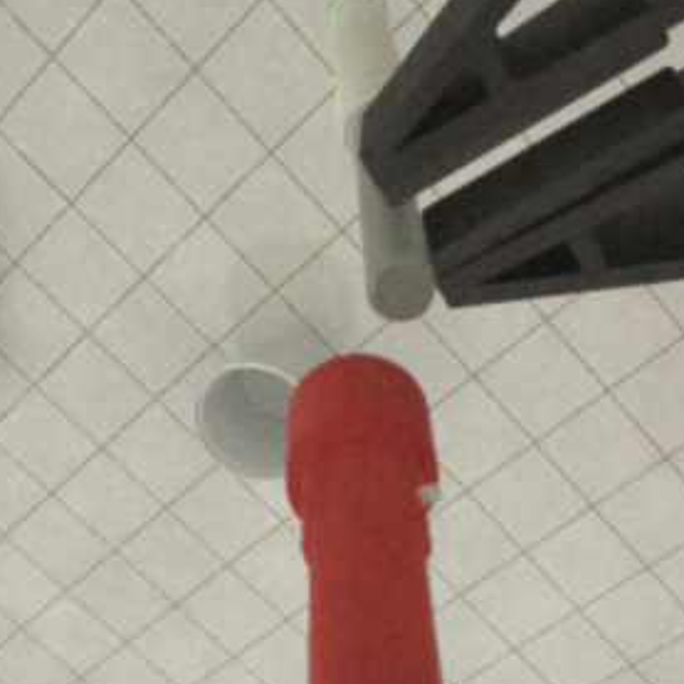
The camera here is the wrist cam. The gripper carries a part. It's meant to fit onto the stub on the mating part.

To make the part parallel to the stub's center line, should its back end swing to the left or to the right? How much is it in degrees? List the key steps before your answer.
Leading end at (358, 418)
30 mm back along its center line: (370, 606)
If it were straight, that would be at (370, 606)
The difference has a component of 0.0 px to the right
At about 14.48 px/mm, that's 0.0 / 14.48 = 0.0 mm
Its back end leans asin(0.0 / 30) = 0° that way
Final answer: 0°
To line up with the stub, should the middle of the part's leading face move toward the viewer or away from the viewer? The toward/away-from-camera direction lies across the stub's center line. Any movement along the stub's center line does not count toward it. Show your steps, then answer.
Leading end at (358, 418), stub at (401, 291)
Gap along the axis ≈ 2.8 mm
Pushed straight on, it lands at (357, 405)
Its miss has a component of 108.6 px away from the viewer
Scale that way ≈ 10.85 px/mm
Offset = 108.6 / 10.85 = 10.0 mm
Final answer: Toward
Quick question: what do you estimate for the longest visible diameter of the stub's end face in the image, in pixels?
55 px
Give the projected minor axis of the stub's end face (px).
53 px
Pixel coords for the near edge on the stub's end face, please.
(398, 265)
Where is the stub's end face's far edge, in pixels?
(403, 318)
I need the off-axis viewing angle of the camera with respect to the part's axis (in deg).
25°
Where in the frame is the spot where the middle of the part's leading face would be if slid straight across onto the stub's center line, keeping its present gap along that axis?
(403, 303)
